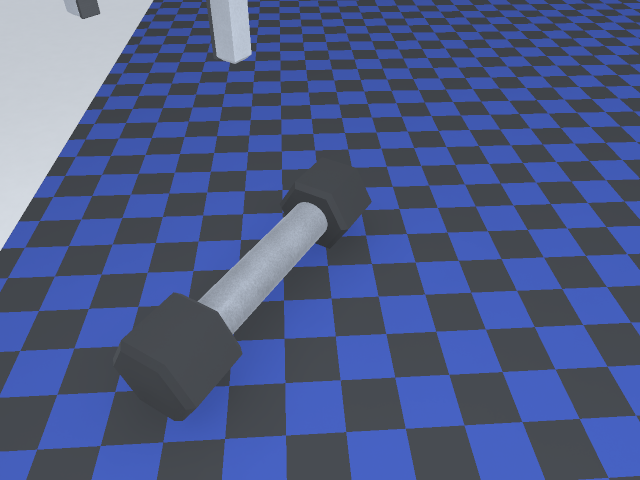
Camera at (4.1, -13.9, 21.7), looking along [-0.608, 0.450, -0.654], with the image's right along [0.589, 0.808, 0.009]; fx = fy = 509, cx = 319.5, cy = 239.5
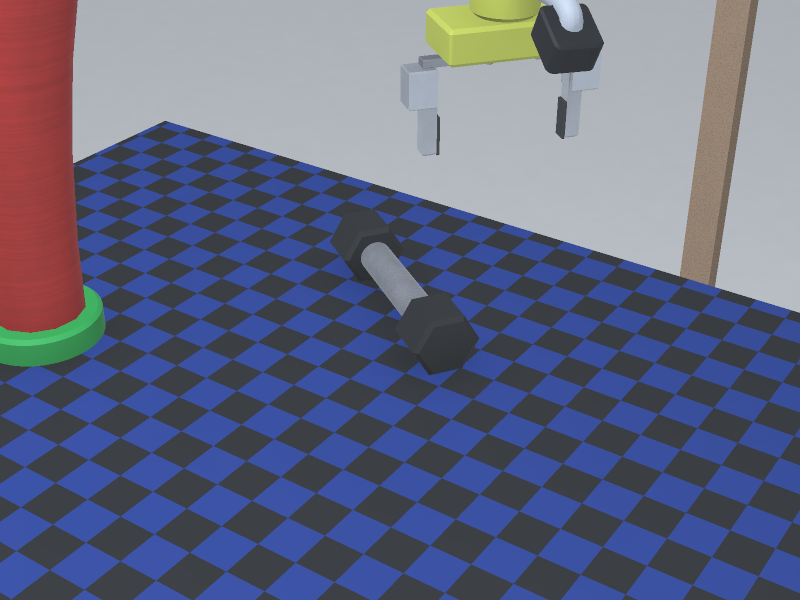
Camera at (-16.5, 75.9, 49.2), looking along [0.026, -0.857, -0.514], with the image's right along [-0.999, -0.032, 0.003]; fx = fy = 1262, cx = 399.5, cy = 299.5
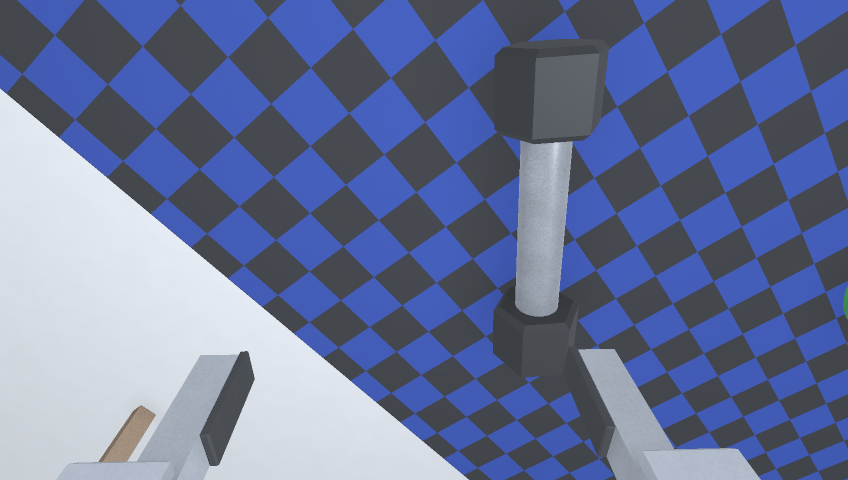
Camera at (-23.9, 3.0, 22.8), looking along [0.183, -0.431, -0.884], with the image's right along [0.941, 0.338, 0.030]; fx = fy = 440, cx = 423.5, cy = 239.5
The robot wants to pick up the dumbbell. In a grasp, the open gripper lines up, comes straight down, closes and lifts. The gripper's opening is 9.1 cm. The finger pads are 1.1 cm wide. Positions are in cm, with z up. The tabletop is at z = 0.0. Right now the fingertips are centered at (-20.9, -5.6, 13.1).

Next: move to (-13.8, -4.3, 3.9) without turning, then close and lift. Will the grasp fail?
Yes

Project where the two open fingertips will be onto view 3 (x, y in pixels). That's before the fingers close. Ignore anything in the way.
(462, 244) and (645, 242)
